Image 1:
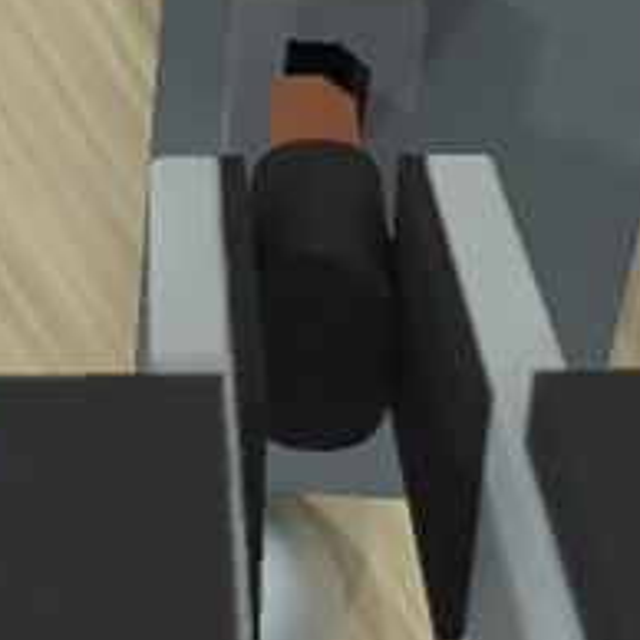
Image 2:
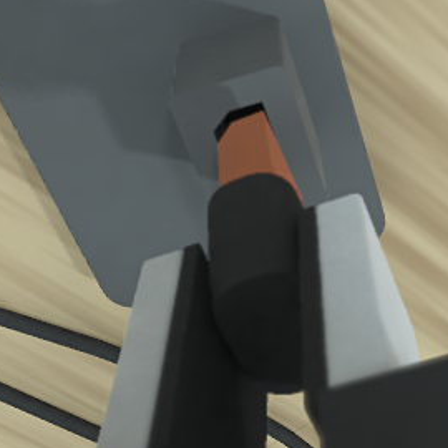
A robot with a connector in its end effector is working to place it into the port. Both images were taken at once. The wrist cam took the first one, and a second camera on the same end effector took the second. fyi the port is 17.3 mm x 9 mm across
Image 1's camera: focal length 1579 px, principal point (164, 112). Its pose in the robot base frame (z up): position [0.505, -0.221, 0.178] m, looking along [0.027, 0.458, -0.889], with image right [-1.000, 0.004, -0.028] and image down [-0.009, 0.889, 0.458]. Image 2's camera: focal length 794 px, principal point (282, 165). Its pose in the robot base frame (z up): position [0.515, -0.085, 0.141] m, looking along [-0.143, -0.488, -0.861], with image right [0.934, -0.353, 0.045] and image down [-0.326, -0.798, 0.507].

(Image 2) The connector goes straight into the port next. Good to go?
No. Swing the connector's back end 3° left, pivoting on its tip. Roll it 4° clockwise, as seen from its back end. Move the connector 0.8 mm left and 1.5 mm away from the camera. Then guide it straight in.
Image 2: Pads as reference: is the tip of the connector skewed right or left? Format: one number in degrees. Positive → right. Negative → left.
-4
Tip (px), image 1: (311, 149)
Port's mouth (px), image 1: (321, 117)
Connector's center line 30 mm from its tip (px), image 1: (316, 304)
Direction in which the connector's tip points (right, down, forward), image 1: [0.07, -0.42, 0.91]
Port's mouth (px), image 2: (251, 155)
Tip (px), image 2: (257, 163)
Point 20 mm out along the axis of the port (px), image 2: (253, 226)
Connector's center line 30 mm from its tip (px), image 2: (274, 292)
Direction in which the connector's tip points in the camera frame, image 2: [-0.10, -0.53, 0.84]
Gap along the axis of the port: 5.2 mm
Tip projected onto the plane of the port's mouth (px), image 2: (256, 147)
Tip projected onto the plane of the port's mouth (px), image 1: (308, 126)
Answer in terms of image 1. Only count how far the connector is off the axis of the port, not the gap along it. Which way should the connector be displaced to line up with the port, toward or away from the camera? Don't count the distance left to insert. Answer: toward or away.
toward
